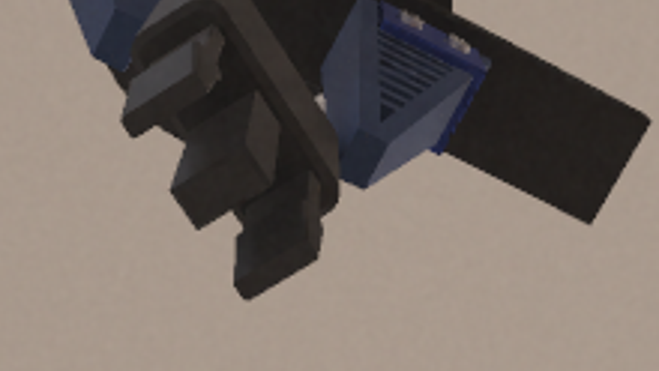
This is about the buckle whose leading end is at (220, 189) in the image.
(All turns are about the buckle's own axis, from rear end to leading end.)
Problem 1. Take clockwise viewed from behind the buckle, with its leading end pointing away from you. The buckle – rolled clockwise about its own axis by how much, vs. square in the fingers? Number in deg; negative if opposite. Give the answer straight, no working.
-31
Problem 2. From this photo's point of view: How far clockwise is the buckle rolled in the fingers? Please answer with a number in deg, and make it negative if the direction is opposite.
31
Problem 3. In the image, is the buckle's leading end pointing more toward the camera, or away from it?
toward
